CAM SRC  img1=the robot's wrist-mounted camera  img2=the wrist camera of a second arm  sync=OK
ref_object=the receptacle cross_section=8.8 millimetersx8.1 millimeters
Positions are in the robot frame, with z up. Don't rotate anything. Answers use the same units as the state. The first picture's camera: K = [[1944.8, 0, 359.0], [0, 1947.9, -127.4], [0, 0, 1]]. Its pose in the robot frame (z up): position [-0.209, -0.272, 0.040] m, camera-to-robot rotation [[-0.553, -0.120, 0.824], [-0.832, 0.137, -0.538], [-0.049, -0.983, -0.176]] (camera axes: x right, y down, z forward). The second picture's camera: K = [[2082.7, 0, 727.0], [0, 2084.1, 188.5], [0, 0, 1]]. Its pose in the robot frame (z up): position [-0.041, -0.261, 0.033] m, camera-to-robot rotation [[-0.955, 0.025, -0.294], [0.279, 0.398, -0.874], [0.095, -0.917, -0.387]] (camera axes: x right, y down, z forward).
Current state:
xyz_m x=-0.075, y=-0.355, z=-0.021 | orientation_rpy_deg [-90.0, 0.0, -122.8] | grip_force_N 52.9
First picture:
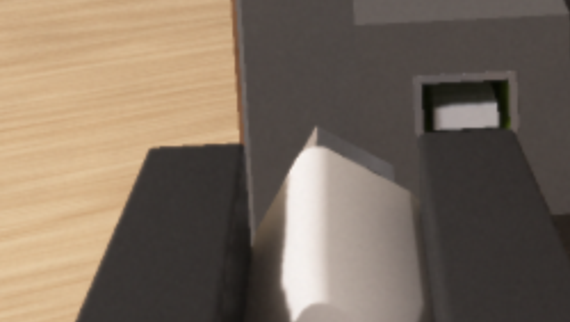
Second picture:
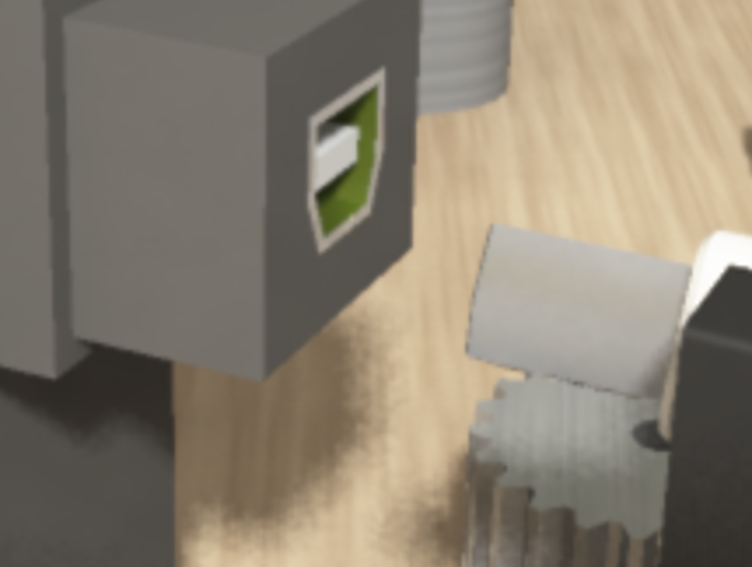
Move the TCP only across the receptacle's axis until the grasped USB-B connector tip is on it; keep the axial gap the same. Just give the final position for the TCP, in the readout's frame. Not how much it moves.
x=-0.082, y=-0.366, z=-0.021
